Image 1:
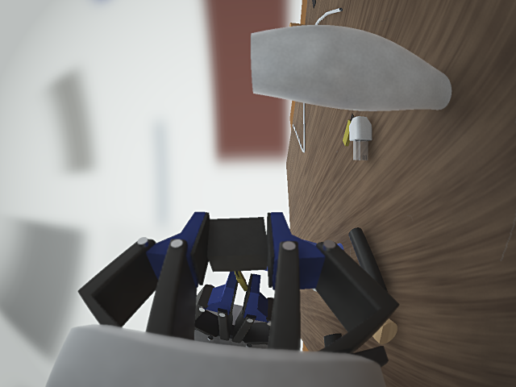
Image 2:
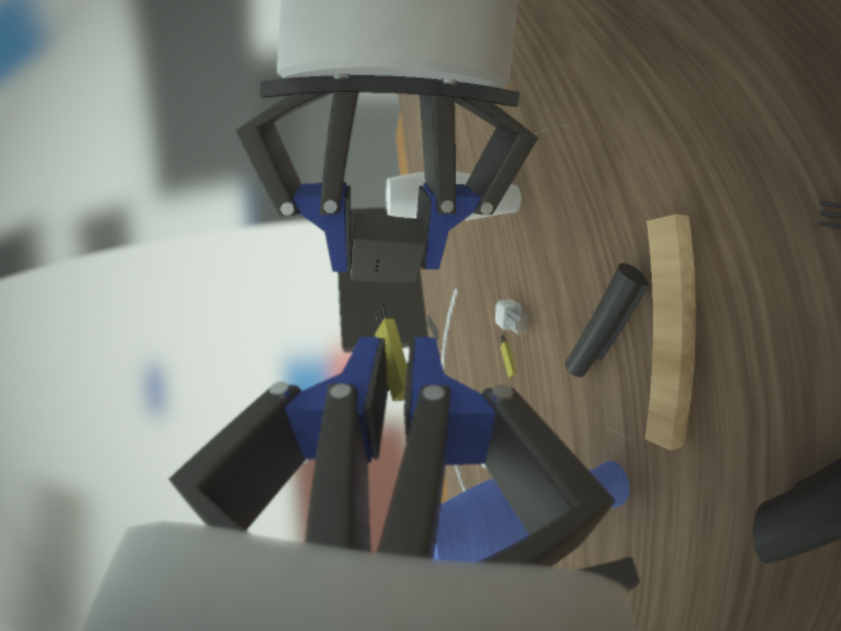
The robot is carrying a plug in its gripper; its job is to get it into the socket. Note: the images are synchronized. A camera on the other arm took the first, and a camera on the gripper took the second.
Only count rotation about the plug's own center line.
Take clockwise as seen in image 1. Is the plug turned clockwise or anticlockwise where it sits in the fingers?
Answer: Anticlockwise

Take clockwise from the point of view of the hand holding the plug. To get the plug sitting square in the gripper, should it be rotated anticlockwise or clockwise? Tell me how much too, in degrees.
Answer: Anticlockwise, 28°

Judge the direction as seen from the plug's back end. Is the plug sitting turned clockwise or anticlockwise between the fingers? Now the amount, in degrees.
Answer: Clockwise, 28°

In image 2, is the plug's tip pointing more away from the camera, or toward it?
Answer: Away
